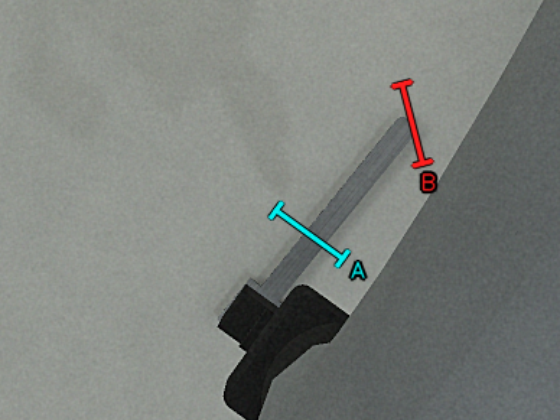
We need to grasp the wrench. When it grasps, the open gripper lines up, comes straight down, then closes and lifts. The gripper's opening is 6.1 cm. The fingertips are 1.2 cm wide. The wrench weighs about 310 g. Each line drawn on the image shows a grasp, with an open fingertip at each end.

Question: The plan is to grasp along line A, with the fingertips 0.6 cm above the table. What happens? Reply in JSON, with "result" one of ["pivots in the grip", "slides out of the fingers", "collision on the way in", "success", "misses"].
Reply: {"result": "success"}
